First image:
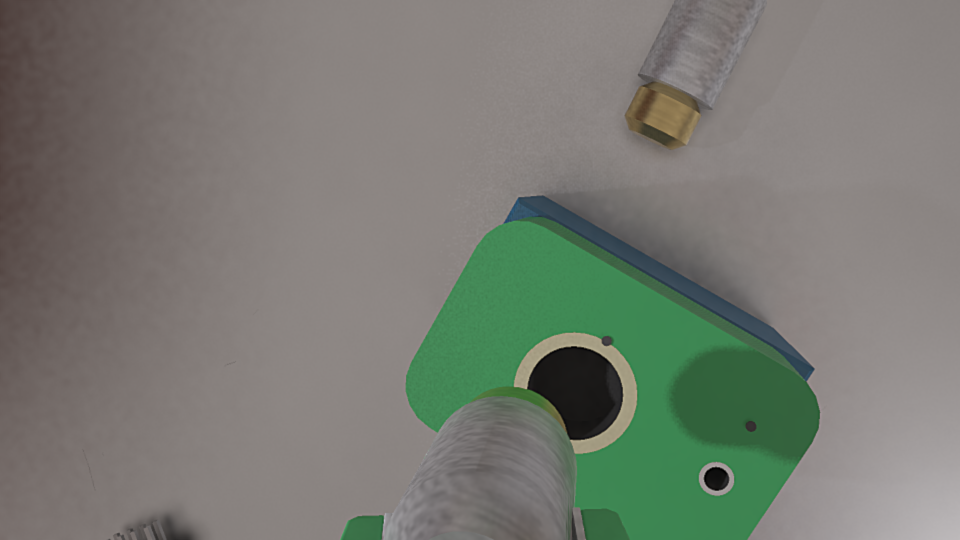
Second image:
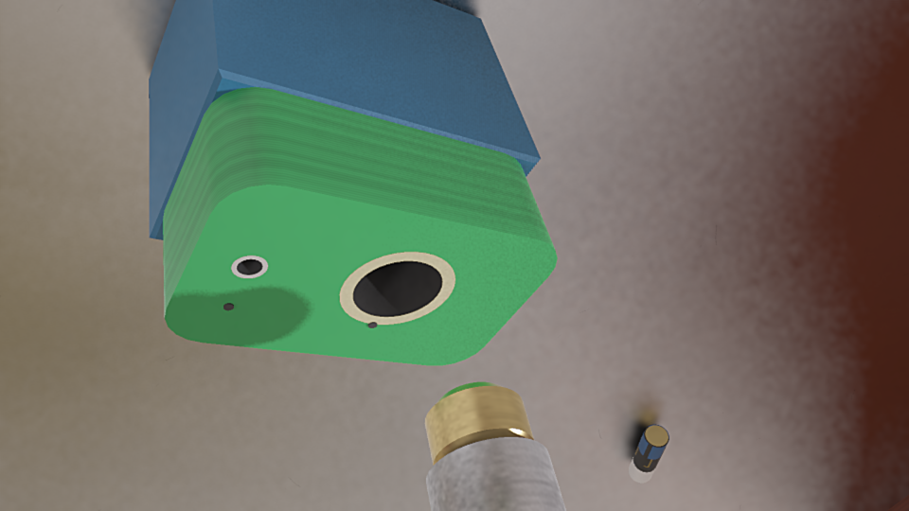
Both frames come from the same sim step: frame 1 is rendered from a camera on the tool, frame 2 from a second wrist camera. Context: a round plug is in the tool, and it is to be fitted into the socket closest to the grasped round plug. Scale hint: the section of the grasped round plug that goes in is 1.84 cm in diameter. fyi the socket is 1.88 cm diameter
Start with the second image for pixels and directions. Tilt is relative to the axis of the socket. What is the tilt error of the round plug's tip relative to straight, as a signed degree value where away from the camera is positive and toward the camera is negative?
+3°
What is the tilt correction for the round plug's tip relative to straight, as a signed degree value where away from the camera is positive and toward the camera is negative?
-3°
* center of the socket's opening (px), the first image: (574, 393)
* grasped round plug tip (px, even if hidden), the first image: (512, 435)
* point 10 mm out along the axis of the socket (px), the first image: (571, 406)
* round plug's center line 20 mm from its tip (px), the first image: (498, 483)
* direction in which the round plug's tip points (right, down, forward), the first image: [0.14, -0.15, 0.98]
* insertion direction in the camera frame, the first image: [0.18, -0.09, 0.98]
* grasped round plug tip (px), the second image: (471, 401)
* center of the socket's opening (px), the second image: (398, 289)
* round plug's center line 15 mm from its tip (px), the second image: (489, 475)
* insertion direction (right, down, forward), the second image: [-0.23, -0.76, 0.61]
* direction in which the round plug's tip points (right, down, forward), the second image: [-0.19, -0.73, 0.65]
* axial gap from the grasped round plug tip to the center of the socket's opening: 28.5 mm
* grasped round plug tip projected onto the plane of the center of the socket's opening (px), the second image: (437, 281)
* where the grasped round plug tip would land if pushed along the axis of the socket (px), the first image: (532, 394)
